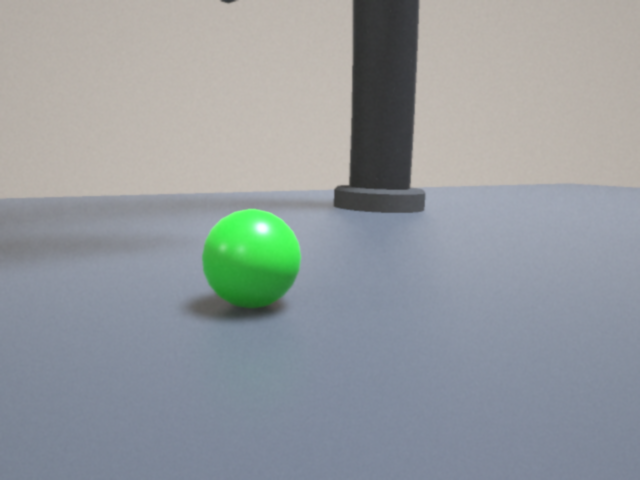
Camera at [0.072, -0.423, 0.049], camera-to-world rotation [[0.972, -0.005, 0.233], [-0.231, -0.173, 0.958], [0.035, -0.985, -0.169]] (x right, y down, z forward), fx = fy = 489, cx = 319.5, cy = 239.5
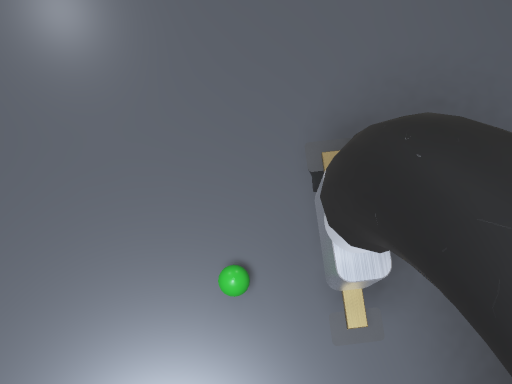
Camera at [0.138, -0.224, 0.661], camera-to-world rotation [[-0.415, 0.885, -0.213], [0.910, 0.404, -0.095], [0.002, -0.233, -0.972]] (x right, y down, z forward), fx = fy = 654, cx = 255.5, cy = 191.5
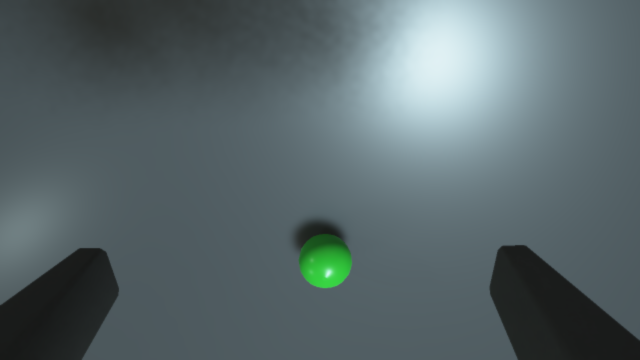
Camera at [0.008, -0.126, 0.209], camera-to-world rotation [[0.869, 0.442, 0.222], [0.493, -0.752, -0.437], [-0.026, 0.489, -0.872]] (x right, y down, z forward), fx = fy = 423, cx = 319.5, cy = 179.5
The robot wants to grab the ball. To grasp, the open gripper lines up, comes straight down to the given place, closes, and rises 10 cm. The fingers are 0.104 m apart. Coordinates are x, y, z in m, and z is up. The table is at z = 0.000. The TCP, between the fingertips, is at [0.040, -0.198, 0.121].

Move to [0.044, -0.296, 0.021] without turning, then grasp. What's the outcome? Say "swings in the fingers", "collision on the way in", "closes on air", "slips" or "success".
collision on the way in
